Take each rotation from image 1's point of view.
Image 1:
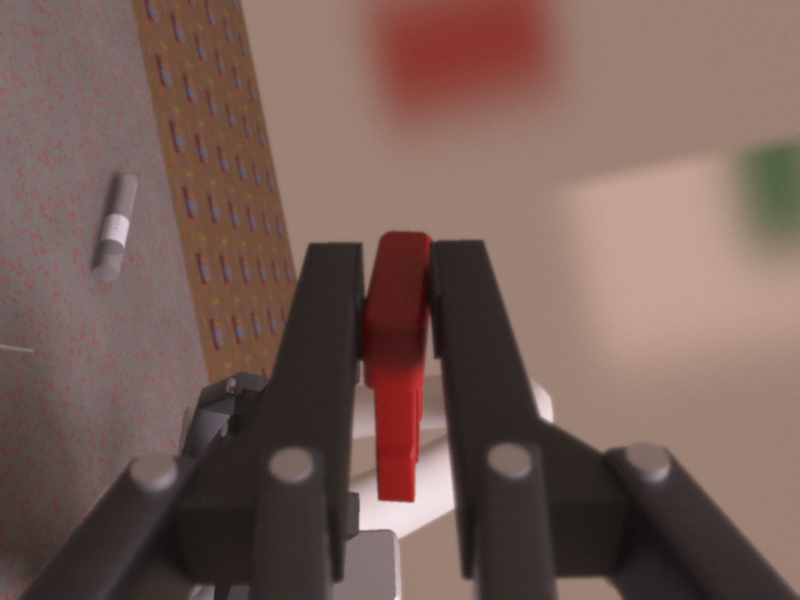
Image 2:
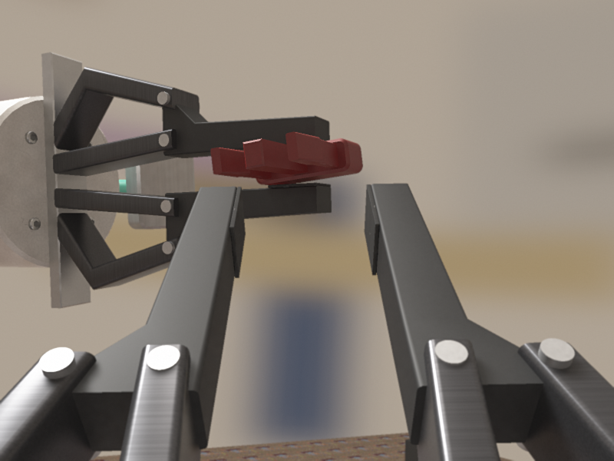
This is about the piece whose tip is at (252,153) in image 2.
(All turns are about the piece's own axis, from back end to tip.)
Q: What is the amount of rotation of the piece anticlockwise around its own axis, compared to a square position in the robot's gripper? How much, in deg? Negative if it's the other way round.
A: -6
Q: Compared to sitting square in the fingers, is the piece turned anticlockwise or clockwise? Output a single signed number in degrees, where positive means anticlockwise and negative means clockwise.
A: -6
